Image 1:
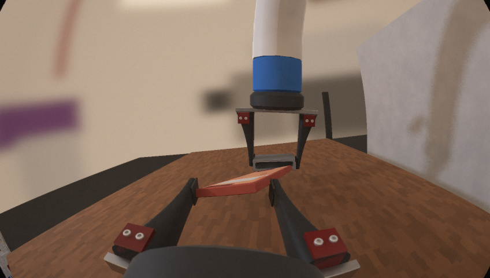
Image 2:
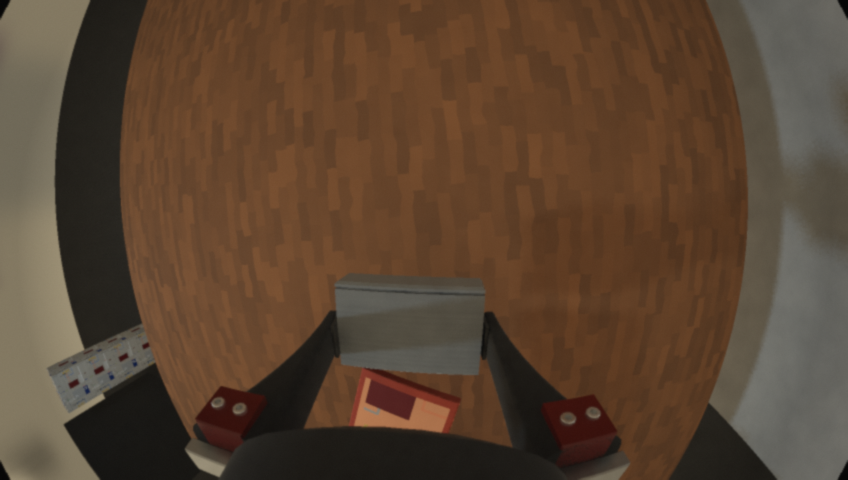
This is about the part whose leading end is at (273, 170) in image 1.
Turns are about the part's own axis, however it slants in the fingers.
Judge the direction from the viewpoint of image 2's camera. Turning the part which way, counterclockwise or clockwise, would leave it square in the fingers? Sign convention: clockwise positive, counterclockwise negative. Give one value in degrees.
-12
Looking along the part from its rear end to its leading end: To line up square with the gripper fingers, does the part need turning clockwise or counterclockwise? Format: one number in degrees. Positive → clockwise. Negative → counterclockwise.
12
